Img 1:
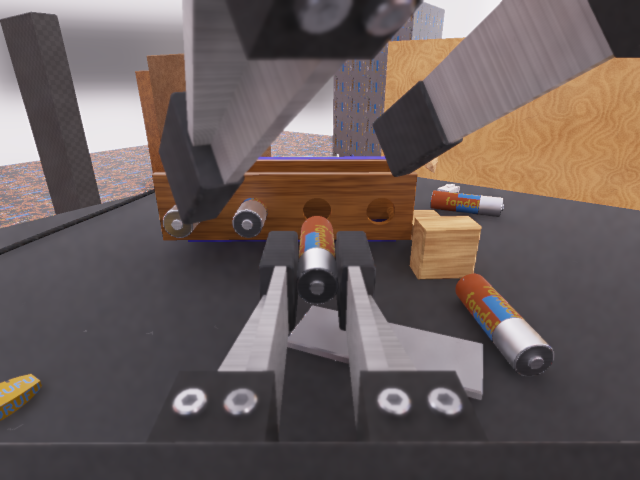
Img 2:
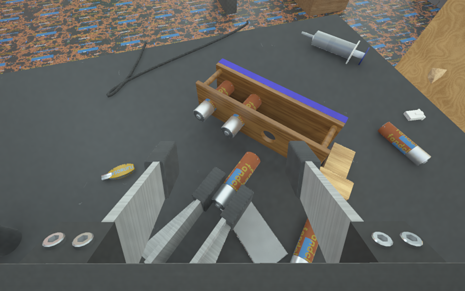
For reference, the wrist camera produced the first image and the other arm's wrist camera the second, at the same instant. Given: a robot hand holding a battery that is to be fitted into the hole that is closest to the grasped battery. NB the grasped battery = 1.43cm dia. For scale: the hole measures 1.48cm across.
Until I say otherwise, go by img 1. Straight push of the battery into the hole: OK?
Yes. It's lined up and straight, so guide it straight in.
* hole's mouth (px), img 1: (317, 211)
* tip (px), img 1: (317, 230)
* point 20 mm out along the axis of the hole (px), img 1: (317, 225)
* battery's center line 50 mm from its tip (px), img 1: (317, 286)
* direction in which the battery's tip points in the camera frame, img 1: [0.00, -0.39, 0.92]
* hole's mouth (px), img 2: (268, 136)
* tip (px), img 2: (253, 157)
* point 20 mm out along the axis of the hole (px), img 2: (256, 152)
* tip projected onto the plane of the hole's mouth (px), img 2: (268, 137)
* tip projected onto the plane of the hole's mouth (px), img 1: (317, 212)
